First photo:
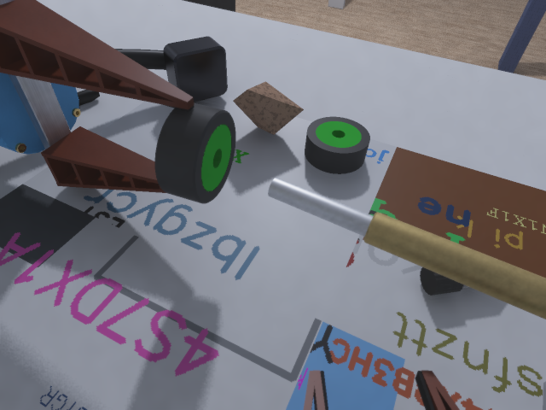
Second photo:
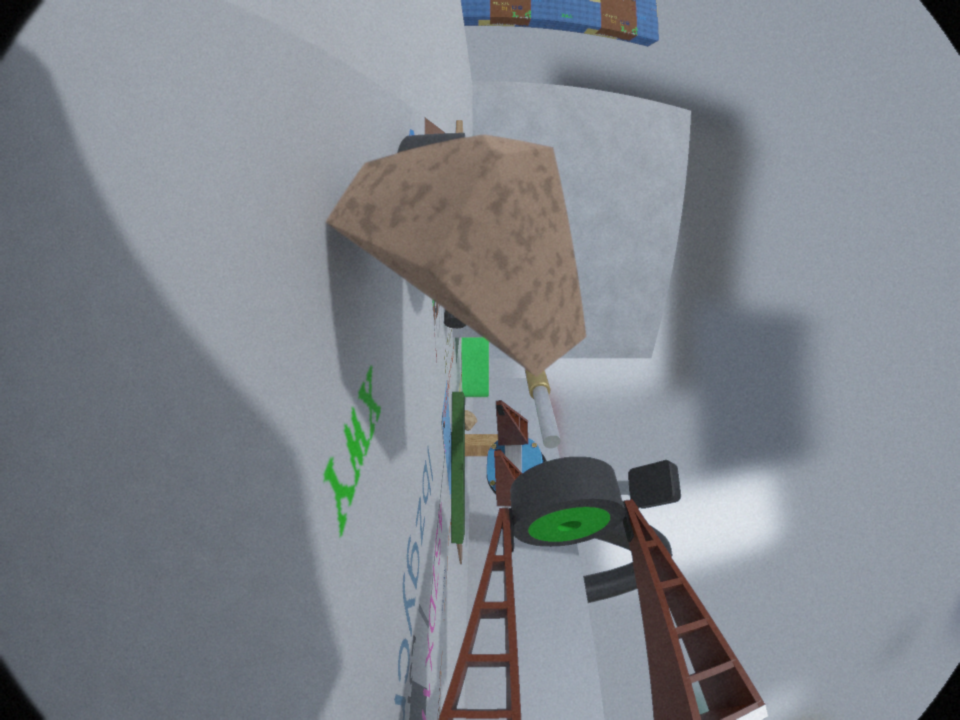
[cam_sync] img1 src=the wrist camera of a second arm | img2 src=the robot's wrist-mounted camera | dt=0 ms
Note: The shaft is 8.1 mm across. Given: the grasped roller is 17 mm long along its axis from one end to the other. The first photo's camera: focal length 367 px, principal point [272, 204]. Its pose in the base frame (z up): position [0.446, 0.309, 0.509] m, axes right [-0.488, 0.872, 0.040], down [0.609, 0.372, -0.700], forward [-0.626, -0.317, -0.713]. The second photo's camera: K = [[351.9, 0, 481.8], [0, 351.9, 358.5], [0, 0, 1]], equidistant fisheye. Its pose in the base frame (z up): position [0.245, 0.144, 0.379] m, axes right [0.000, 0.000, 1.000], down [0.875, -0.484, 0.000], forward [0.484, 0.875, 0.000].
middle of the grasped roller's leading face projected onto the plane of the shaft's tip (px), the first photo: [277, 182]
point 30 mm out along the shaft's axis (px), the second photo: [563, 493]

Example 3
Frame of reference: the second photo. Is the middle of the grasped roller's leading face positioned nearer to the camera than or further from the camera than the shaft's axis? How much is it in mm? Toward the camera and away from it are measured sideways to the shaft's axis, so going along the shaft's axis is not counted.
4 mm nearer

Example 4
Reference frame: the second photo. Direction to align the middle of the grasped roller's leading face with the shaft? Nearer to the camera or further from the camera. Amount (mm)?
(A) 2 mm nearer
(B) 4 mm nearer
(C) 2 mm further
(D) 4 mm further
D

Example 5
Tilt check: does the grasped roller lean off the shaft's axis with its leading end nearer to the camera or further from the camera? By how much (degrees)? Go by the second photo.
9° nearer
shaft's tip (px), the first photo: [273, 187]
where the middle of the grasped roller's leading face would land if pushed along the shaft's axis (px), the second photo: [551, 435]
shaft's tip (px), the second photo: [551, 442]
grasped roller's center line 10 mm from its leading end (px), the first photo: [196, 152]

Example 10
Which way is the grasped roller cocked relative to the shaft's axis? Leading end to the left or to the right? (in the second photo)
right

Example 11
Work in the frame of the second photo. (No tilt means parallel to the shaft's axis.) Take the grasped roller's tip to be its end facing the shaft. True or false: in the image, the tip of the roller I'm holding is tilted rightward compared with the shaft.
True
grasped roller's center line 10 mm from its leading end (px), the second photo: [566, 508]
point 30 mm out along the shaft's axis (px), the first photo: [210, 161]
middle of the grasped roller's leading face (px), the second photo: [563, 485]
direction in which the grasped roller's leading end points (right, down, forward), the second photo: [-0.01, -0.62, 0.78]
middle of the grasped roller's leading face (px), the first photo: [217, 158]
